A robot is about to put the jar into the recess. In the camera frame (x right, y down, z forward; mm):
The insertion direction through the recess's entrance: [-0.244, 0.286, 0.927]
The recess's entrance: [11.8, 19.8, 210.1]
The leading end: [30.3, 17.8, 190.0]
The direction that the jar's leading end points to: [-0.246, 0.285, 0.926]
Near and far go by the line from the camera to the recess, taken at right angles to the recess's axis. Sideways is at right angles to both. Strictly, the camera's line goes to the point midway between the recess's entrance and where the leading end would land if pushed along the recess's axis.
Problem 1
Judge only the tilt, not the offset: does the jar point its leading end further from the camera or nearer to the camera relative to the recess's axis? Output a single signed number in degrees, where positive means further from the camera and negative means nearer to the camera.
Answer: -0.1
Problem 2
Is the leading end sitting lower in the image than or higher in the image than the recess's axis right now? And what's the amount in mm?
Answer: Lower, 10.2 mm
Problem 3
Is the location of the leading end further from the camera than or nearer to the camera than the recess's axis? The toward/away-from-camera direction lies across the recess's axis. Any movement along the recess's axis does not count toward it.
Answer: Further
